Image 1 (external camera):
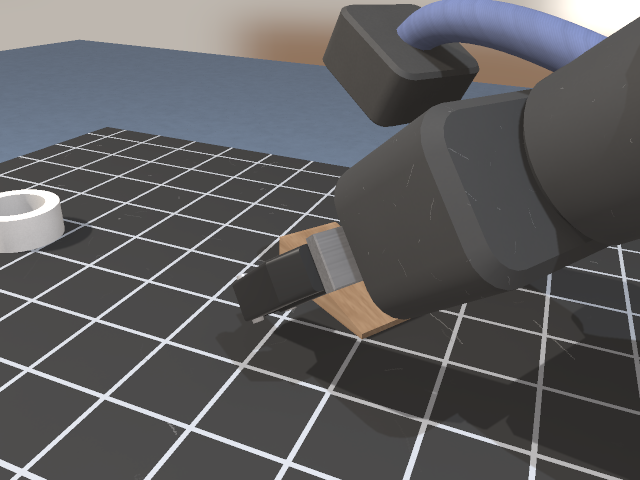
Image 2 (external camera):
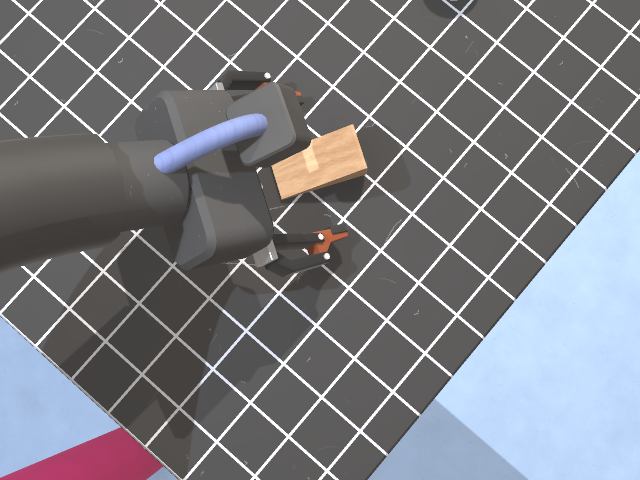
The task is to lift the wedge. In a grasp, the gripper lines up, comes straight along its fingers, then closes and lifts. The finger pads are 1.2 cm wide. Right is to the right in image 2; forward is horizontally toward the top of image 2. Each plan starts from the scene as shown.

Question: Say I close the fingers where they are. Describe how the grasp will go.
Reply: It's held firmly, and lifts cleanly.

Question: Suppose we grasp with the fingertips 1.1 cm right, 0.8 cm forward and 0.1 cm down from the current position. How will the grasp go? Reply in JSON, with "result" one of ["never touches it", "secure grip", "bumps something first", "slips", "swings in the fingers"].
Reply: {"result": "secure grip"}

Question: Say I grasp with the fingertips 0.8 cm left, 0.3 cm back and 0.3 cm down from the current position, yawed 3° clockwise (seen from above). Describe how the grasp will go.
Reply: It's held firmly, and lifts cleanly.

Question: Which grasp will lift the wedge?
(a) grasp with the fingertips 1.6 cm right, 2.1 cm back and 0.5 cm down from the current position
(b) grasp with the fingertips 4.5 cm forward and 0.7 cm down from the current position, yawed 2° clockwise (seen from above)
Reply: (a)

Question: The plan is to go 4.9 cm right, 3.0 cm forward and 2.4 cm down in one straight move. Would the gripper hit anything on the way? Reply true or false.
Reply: true

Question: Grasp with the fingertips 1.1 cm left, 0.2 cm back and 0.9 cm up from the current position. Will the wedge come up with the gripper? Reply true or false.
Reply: false
